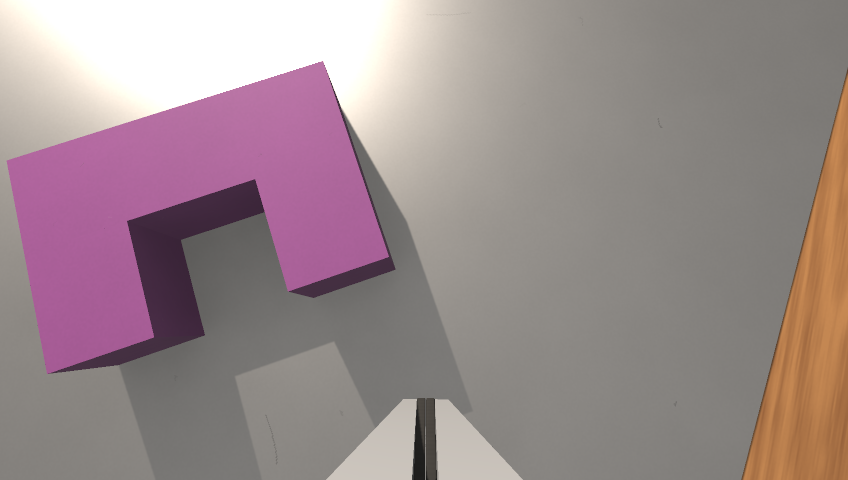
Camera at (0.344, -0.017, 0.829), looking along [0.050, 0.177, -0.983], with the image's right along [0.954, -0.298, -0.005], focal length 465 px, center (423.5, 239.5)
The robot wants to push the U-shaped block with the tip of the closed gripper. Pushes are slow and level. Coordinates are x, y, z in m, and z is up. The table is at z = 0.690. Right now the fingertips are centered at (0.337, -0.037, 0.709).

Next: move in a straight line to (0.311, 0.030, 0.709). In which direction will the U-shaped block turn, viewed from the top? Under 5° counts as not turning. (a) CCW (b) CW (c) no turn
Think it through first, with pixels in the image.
The push goes from (425, 413) to (260, 194).
In the image, it goes mostly up.
The center of mass is at (213, 208). Projected to the push's height, it's at (203, 202).
The push's line passes right of the center of mass.
Pushing up, right of the center of mass, turns it counterclockwise.
Answer: a
